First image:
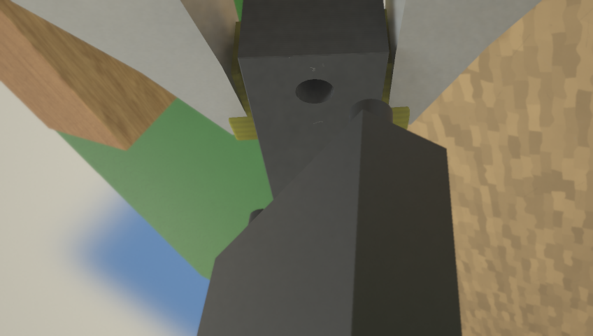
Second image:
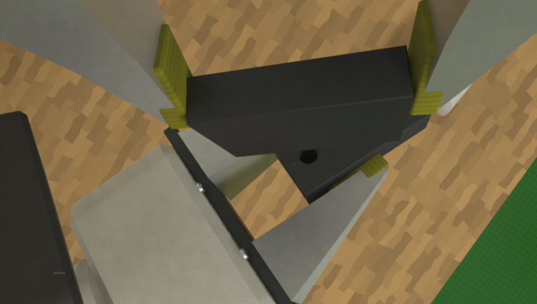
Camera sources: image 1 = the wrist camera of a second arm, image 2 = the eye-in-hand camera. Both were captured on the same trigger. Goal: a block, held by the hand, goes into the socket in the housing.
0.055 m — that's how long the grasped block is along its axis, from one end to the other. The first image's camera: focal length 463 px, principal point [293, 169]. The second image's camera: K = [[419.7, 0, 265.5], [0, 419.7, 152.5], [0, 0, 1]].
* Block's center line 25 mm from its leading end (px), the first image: [292, 298]
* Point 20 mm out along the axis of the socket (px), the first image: [318, 224]

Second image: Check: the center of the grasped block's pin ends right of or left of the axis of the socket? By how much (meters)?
Left, 0.0134 m

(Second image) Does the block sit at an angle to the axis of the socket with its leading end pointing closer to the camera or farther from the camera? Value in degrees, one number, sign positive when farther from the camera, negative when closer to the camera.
9

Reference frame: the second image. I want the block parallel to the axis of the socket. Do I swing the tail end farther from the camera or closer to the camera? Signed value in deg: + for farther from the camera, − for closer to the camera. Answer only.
9
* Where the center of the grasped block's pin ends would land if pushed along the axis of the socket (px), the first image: [308, 105]
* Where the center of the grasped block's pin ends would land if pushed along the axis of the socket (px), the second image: [319, 152]
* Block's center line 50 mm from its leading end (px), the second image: [294, 93]

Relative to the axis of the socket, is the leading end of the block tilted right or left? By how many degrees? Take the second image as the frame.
Right, 3°

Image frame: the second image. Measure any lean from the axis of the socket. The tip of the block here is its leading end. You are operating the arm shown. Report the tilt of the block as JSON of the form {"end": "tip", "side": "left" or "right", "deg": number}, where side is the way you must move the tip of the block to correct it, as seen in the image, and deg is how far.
{"end": "tip", "side": "left", "deg": 3}
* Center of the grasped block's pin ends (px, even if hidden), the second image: [316, 137]

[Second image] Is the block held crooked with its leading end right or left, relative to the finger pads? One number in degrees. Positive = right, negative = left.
5

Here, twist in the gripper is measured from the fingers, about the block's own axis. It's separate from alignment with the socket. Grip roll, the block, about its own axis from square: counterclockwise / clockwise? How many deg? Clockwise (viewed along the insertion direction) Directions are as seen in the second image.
Counterclockwise, 2°

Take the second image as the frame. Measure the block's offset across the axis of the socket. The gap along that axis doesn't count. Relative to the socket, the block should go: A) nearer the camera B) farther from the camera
B

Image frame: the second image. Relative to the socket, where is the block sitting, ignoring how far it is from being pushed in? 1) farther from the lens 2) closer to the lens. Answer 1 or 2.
2
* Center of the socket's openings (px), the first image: [317, 146]

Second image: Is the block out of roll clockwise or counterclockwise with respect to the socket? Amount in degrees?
Clockwise, 30°

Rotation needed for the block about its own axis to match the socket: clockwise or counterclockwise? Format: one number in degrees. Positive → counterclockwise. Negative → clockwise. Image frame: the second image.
30
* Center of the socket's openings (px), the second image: [349, 128]
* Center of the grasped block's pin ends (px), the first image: [308, 172]
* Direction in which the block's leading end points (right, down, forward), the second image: [0.23, 0.20, 0.95]

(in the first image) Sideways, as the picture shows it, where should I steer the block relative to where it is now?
Further right
